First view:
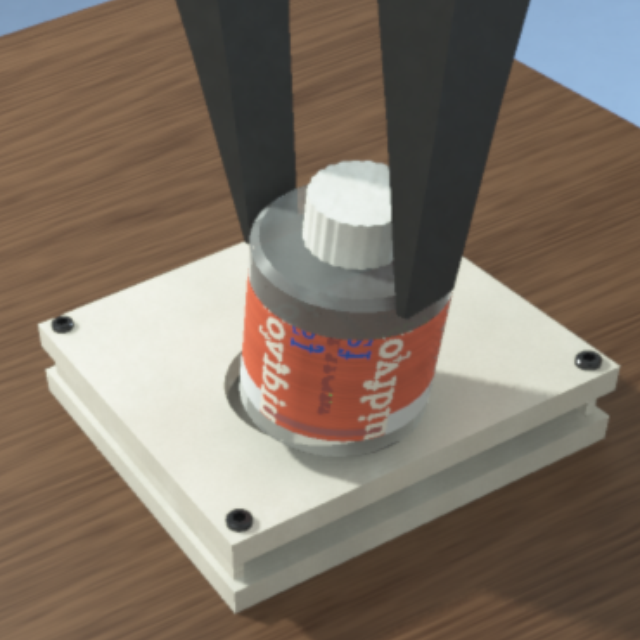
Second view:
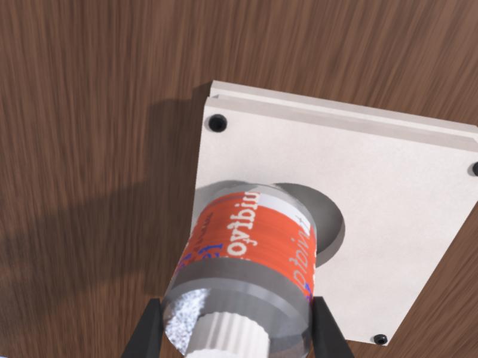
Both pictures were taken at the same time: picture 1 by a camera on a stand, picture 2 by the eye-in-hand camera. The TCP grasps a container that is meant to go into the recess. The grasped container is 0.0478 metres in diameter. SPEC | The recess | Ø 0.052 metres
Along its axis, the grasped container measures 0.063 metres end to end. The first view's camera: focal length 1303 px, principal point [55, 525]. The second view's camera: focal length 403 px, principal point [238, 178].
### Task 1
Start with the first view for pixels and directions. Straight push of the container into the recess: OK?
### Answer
No. Tilt the container's tail end 5 deg left and 5 deg farther from the camera, pivoting on its leading end. Move the container 0.29 cm left and 1.22 cm farther from the camera. Then guide it straight in.
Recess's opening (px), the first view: [321, 380]
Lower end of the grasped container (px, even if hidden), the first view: [332, 394]
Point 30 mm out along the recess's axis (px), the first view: [322, 288]
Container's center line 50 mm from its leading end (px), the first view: [355, 238]
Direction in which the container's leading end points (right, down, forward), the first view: [0.06, 0.64, 0.77]
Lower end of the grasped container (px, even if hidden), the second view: [257, 228]
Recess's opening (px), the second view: [282, 232]
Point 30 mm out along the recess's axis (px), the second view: [284, 288]
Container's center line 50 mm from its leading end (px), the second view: [231, 335]
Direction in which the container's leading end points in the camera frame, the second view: [0.19, -0.55, 0.81]
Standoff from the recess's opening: 0.55 cm
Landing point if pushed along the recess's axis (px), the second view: [257, 220]
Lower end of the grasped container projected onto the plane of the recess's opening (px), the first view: [331, 410]
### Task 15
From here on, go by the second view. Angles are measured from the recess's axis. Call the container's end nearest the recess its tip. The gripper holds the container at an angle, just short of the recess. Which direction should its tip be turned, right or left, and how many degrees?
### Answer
Left, 7 degrees
